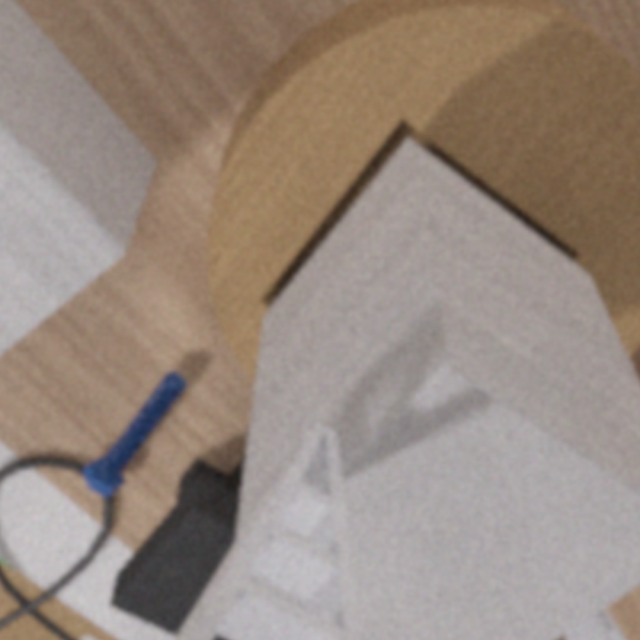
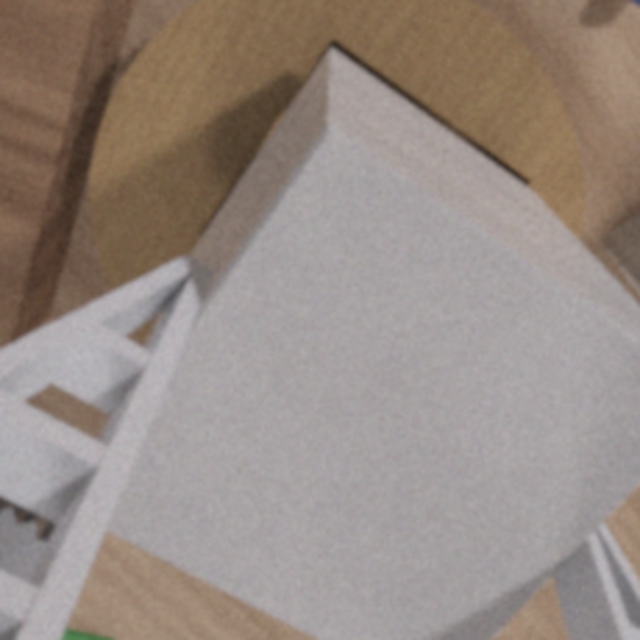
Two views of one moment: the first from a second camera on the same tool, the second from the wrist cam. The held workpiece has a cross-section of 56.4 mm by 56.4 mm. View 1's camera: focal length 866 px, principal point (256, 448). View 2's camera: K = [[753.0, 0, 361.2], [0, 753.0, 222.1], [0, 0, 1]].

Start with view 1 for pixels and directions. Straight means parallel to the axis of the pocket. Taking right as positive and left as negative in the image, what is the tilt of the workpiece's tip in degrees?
2°
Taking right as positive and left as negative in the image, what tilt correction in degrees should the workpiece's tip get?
-2°
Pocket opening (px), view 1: (415, 278)
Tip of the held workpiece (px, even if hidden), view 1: (420, 295)
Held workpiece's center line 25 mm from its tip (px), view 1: (429, 349)
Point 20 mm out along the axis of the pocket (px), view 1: (424, 316)
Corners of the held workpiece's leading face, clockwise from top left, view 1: (408, 140), (584, 273), (430, 418), (266, 315)
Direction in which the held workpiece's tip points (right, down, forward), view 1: [0.07, -0.63, 0.77]
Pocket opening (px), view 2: (363, 208)
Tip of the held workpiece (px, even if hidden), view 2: (362, 220)
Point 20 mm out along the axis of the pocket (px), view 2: (364, 237)
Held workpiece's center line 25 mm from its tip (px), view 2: (366, 259)
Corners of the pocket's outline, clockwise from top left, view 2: (332, 38), (531, 180), (389, 355), (199, 235)
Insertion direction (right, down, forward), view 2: [0.00, -0.33, 0.94]
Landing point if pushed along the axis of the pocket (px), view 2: (361, 208)
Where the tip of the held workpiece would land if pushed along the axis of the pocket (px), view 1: (417, 278)
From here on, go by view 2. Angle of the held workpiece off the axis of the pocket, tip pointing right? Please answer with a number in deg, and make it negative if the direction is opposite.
-2
